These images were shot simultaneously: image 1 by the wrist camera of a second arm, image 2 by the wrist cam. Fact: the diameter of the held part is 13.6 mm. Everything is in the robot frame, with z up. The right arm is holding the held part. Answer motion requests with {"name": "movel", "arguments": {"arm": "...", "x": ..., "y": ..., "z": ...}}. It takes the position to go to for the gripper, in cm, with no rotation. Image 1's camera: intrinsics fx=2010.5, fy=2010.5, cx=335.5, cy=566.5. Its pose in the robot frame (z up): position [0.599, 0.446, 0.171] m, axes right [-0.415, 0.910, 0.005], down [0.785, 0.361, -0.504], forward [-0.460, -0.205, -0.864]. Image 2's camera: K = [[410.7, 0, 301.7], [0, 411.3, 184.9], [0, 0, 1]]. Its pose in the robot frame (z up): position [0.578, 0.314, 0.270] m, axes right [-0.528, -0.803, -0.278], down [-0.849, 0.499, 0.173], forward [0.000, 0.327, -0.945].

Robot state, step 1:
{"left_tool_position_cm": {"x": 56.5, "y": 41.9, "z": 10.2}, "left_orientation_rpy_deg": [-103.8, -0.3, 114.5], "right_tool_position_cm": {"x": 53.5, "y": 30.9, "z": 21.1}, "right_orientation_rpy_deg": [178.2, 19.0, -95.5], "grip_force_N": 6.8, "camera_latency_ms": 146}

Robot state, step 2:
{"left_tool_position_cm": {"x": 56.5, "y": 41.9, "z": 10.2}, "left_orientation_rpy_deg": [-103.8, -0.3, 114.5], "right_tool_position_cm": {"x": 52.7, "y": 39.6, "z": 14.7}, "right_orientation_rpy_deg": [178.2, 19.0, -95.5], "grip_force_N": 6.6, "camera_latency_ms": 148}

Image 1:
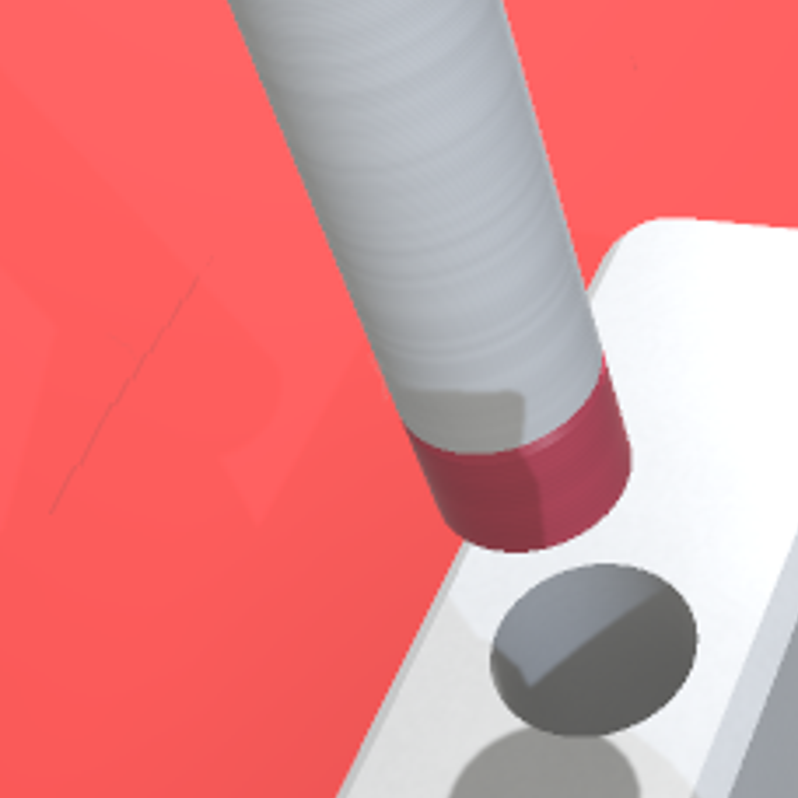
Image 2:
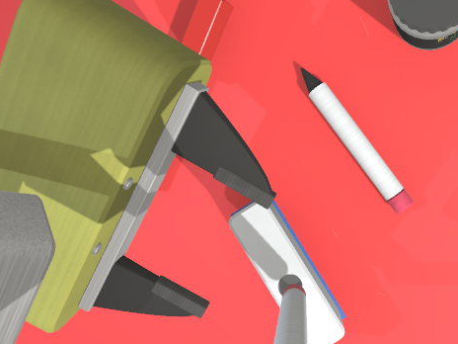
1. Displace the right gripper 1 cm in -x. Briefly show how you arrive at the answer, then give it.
Now at {"x": 52.7, "y": 39.6, "z": 14.7}
Move by {"x": -1.0, "y": 0.0, "z": 0.0}
x: 52.7 - 1.0 = 51.7
y: 39.6 + 0.0 = 39.6
z: 14.7 + 0.0 = 14.7
Final answer: {"name": "movel", "arguments": {"arm": "right", "x": 51.7, "y": 39.6, "z": 14.7}}
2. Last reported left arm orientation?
[-103.8, -0.3, 114.5]
